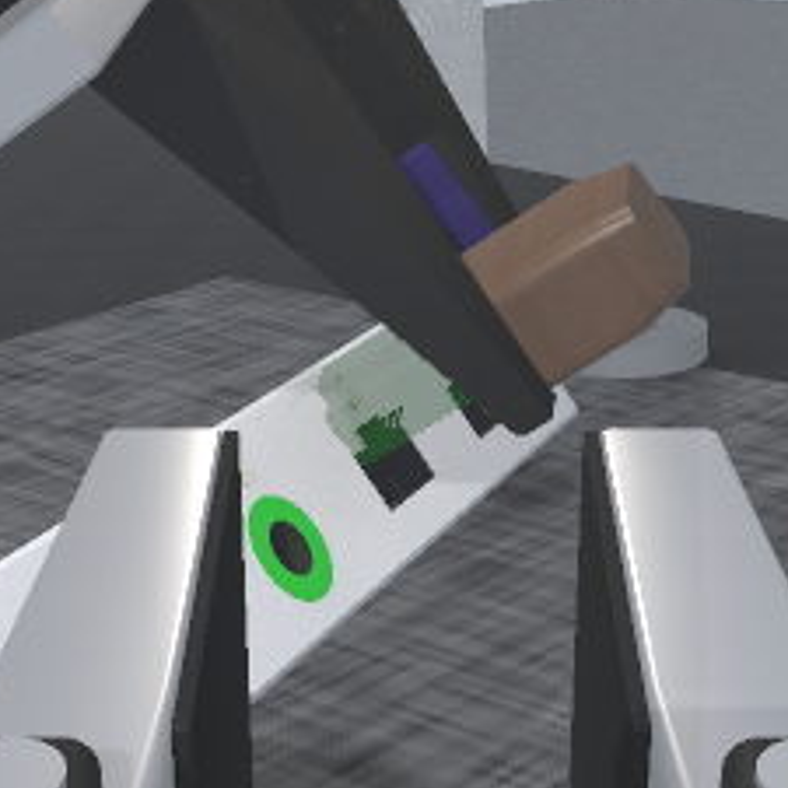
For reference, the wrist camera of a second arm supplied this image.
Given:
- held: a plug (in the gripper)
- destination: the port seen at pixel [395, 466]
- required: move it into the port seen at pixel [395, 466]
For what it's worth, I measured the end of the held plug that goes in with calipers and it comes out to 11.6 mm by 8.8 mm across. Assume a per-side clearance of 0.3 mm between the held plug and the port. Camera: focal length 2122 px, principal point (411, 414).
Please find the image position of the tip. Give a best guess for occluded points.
(350, 417)
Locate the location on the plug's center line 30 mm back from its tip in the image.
(584, 270)
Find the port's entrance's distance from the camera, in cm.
23.1 cm
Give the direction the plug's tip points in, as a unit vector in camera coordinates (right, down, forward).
[-0.79, 0.49, 0.37]
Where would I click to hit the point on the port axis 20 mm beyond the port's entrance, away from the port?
(535, 377)
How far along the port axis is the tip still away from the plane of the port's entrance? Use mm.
2.8 mm
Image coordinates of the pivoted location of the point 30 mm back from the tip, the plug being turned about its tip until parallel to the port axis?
(568, 273)
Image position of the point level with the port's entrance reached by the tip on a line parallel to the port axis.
(331, 430)
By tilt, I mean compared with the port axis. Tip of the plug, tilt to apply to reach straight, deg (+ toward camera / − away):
-8.2°
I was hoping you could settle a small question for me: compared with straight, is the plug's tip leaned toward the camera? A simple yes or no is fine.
Yes
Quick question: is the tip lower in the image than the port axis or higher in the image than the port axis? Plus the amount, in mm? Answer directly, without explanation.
Higher, 7.0 mm
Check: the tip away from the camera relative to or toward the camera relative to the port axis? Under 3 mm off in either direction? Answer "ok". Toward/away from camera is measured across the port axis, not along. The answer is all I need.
Toward
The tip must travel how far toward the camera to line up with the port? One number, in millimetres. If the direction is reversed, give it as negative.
-7.1
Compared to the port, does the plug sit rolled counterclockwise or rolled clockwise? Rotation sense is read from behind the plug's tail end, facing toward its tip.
Counterclockwise
